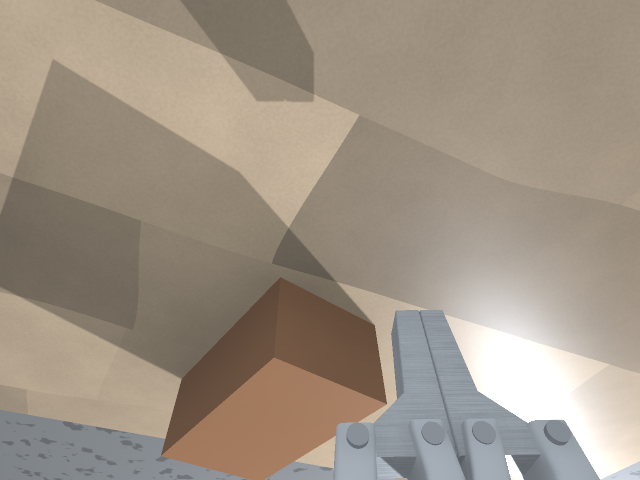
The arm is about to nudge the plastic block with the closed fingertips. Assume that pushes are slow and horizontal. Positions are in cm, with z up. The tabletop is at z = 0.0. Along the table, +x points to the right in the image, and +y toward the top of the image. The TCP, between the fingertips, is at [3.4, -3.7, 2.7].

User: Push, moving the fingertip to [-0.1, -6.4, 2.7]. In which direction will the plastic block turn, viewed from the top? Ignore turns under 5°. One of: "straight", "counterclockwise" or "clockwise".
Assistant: counterclockwise

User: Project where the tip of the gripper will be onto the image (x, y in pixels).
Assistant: [292, 379]

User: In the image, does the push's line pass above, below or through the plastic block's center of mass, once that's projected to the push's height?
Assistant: Above it
